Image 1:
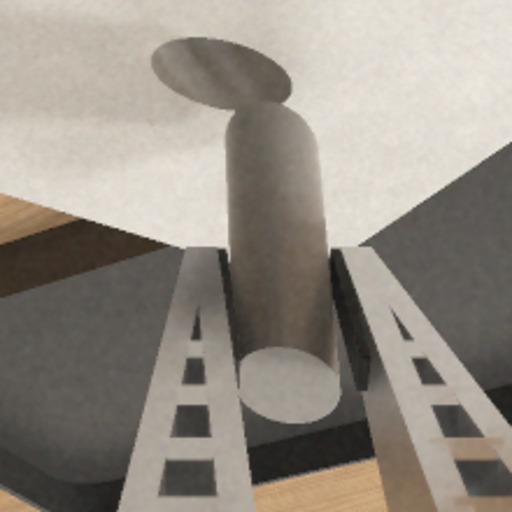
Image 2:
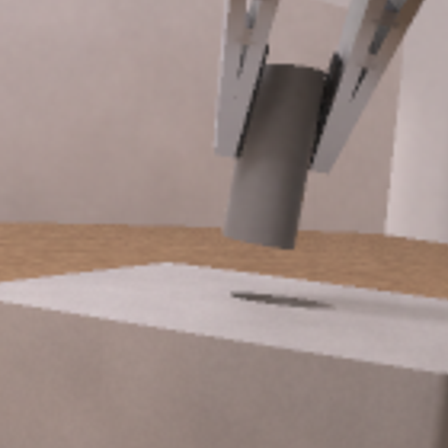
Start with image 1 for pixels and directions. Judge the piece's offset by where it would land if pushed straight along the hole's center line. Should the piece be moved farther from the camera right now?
No
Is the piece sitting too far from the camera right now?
Yes
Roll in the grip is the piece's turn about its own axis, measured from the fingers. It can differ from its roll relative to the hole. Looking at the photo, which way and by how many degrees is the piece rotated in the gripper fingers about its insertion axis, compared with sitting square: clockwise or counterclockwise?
counterclockwise, 16°
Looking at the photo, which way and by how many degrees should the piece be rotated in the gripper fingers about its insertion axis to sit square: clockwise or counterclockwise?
clockwise, 16°
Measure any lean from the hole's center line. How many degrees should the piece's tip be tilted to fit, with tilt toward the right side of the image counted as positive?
-5°
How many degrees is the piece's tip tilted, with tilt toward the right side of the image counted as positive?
5°
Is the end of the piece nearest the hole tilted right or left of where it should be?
right
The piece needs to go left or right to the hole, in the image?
Left
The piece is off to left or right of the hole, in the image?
Right
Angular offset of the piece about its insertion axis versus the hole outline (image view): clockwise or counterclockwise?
clockwise
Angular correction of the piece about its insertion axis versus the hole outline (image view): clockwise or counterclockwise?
counterclockwise
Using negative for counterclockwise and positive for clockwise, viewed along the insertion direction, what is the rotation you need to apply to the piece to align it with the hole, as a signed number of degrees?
-39°
